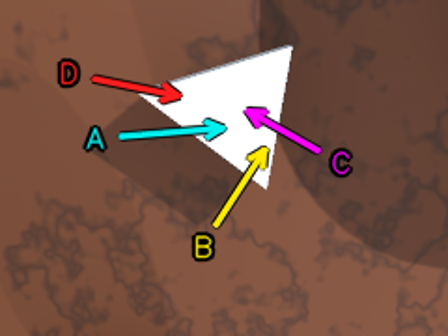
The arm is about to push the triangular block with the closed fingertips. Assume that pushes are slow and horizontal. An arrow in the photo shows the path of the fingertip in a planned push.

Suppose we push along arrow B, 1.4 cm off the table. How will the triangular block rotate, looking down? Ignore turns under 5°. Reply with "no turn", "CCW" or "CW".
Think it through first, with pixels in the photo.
The push goes from (216, 224) to (264, 150).
In the photo, it goes mostly up.
The center of mass is at (234, 107).
The push's line passes right of the center of mass.
Pushing up, right of the center of mass, turns it counterclockwise.
Answer: CCW
